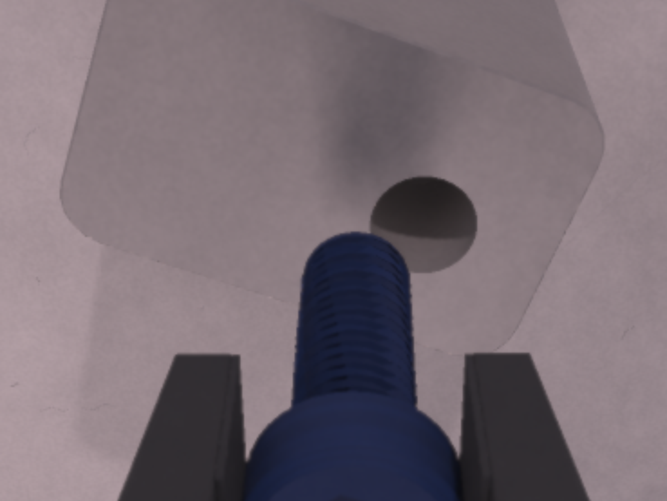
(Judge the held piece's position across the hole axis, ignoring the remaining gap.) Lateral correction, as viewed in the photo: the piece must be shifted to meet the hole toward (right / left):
Right
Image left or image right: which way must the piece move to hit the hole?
Image right
